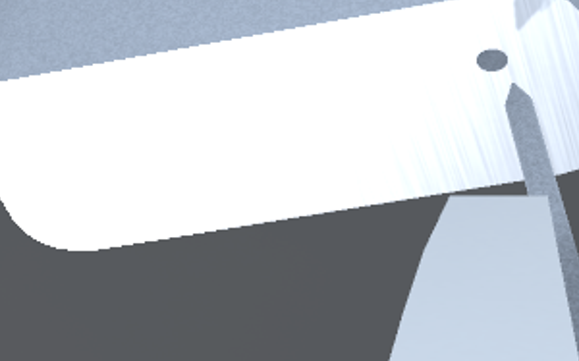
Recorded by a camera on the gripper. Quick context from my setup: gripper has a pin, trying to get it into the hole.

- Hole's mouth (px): (492, 60)
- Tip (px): (513, 84)
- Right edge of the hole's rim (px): (508, 59)
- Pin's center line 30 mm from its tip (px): (570, 287)
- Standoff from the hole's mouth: 4.3 mm
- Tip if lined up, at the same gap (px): (493, 95)
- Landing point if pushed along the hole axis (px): (511, 49)

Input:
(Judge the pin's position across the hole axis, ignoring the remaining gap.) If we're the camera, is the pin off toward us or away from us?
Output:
toward us

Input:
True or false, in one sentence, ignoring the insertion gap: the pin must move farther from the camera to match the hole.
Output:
True, it must move farther from the camera.

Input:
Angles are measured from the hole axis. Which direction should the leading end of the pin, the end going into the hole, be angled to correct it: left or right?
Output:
right

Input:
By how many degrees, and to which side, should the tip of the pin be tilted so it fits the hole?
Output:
6° to the right

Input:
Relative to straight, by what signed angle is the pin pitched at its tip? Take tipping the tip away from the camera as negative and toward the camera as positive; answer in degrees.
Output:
-16°

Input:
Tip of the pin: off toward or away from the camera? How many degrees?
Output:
Away, 16°
